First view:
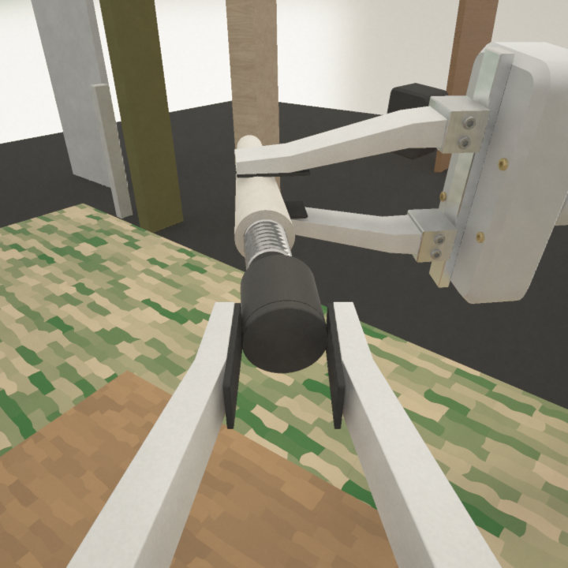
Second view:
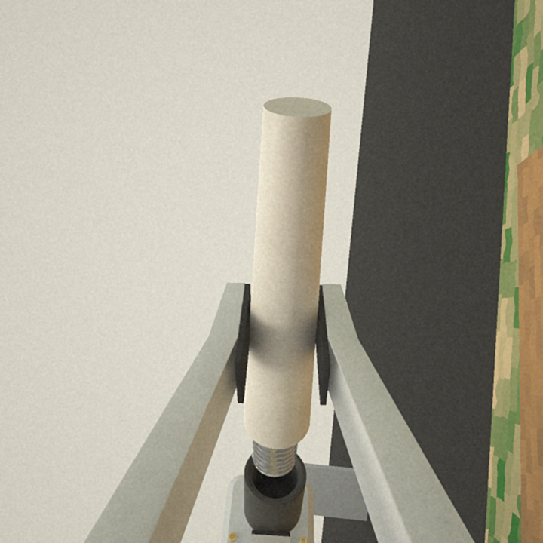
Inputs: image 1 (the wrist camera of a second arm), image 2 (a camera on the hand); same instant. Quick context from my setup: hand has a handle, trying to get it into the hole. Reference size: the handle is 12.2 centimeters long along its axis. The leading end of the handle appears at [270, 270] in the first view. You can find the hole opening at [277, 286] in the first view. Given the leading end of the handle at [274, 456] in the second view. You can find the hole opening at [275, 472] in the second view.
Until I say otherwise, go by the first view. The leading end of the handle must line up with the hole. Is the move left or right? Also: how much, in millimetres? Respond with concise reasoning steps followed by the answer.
Tip at [270, 270], hole at [277, 286]
Gap along the axis ≈ 7.9 mm
Pushed straight in, it lands at [272, 284]
Its miss has a component of 5.0 px left
Scale that way ≈ 3.25 px/mm
Offset = 5.0 / 3.25 = 1.5 mm
=> right, 1.5 mm
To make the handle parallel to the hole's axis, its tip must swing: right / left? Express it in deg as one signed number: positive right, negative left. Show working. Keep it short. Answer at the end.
Tip at [270, 270]
50 mm back along its center line: [259, 204]
If it were straight, that would be at [262, 205]
The difference has a component of 3.2 px left
At about 2.45 px/mm, that's 3.2 / 2.45 = 1.3 mm
Its tail end leans asin(1.3 / 50) = 1° that way, so its tip points right
=> -1
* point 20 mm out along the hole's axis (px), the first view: [273, 253]
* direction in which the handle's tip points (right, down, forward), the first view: [0.12, 0.56, -0.82]
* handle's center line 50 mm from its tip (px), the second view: [280, 359]
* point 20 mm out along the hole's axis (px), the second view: [277, 442]
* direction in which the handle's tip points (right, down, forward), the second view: [-0.03, 0.81, 0.59]
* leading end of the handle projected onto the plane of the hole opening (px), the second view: [273, 468]
